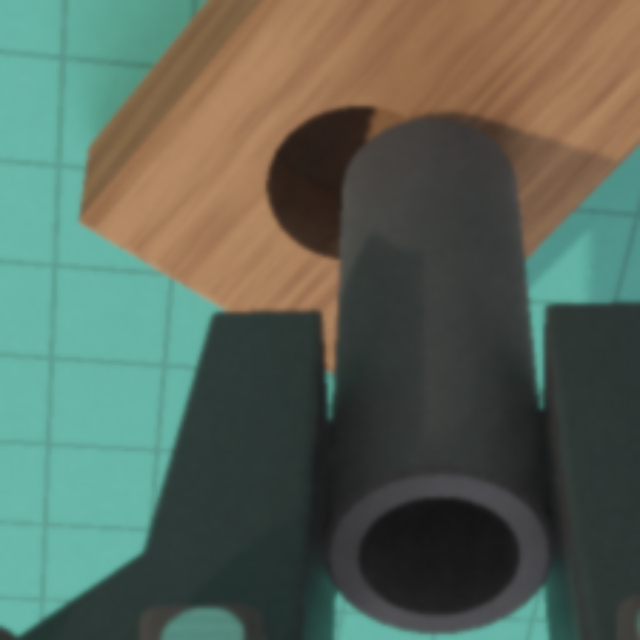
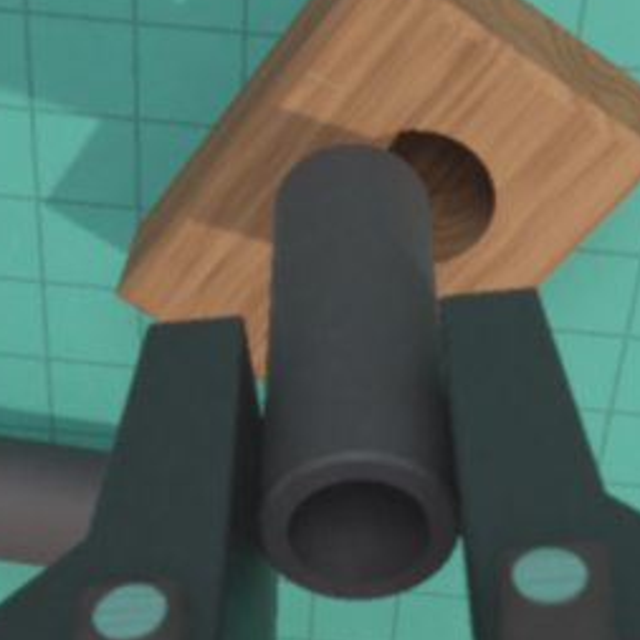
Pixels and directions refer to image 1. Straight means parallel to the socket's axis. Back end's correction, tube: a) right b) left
a

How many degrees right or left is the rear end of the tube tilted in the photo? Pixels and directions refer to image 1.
5° left.

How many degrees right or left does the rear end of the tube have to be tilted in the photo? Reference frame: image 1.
5° right.

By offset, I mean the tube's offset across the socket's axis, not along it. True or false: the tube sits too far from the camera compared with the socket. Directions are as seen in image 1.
True

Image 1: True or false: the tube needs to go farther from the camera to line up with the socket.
False

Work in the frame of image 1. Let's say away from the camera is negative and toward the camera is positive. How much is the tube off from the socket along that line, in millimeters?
-0.9 mm

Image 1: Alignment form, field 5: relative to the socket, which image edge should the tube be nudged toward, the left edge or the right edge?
Left edge
